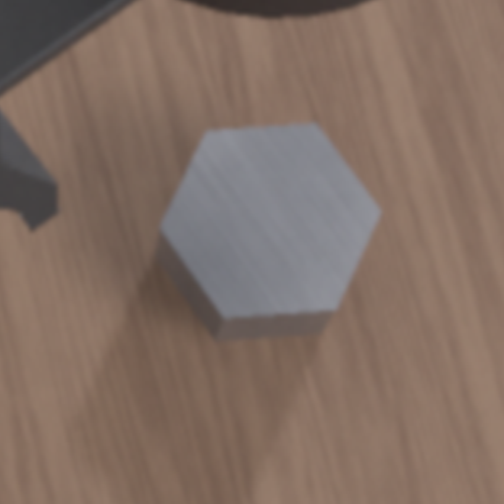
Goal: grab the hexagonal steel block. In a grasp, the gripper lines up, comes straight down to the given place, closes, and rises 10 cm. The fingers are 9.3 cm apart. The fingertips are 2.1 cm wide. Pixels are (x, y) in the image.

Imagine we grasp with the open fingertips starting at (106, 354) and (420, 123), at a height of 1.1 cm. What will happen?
It's held firmly, and lifts cleanly.
